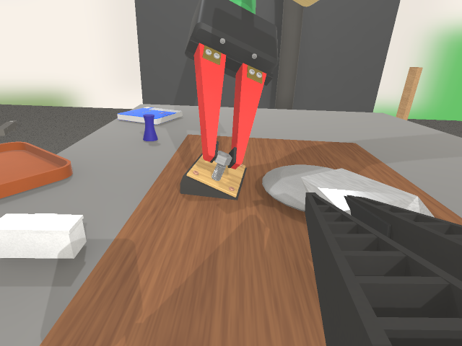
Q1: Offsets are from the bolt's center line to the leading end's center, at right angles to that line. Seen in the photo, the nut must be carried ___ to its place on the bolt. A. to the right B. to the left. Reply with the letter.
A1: A
